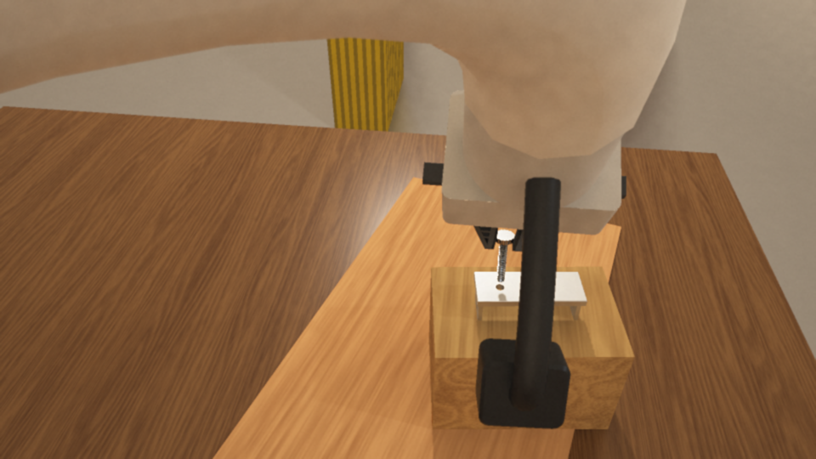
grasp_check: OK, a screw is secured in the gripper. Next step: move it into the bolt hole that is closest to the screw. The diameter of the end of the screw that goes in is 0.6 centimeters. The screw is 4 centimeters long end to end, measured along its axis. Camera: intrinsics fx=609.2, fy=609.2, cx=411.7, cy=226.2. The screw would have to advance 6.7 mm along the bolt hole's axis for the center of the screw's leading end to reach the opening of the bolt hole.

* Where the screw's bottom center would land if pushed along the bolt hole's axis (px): (499, 286)
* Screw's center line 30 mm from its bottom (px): (503, 246)

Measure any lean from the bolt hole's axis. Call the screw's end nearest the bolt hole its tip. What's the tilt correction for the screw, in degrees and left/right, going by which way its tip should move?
2.2° left
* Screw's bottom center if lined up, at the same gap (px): (500, 280)

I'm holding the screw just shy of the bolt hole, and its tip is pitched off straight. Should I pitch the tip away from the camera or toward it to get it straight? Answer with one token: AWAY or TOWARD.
AWAY
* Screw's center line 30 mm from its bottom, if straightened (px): (504, 250)
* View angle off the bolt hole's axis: 45.3 degrees
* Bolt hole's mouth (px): (499, 287)
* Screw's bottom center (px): (500, 280)
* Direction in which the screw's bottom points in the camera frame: [0.00, 0.86, 0.51]
